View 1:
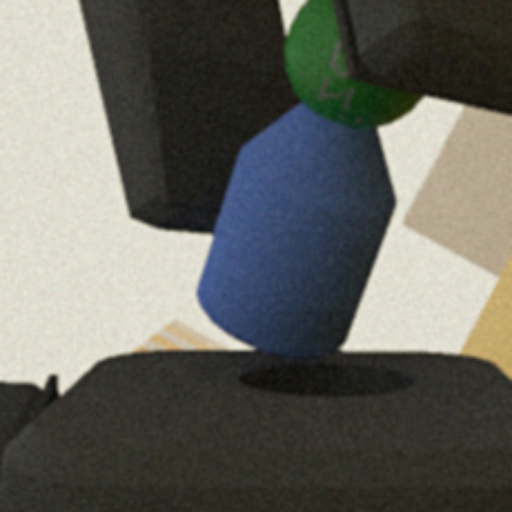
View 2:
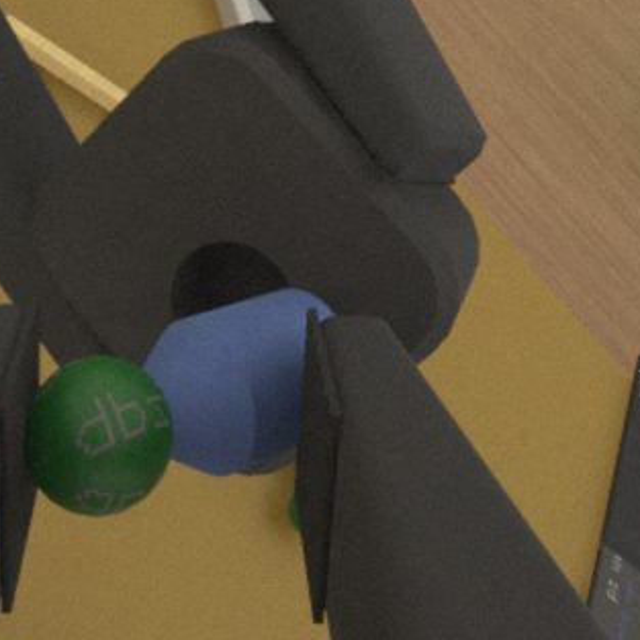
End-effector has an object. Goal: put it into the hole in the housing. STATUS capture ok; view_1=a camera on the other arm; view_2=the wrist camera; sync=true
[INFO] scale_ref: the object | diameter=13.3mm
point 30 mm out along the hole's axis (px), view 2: (88, 448)

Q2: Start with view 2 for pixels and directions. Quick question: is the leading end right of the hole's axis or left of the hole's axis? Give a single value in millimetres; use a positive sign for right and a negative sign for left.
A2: 8.8
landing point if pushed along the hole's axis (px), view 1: (270, 360)
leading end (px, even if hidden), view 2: (306, 358)
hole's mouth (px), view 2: (232, 307)

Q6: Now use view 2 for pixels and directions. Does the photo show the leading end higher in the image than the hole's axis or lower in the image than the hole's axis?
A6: lower

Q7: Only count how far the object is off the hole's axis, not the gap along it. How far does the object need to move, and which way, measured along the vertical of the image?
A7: 2.3 mm toward the top
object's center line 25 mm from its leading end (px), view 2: (86, 438)

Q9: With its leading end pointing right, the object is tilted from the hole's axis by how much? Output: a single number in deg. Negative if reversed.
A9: 27

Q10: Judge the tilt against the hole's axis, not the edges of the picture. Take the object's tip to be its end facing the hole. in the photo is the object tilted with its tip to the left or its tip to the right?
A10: right
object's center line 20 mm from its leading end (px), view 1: (346, 97)

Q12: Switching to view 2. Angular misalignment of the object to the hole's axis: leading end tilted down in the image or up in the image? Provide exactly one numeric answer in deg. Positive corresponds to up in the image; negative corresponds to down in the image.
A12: -1
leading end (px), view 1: (271, 315)
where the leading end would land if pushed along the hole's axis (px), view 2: (317, 343)
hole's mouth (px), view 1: (326, 379)
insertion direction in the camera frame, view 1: [-0.01, 1.00, -0.06]
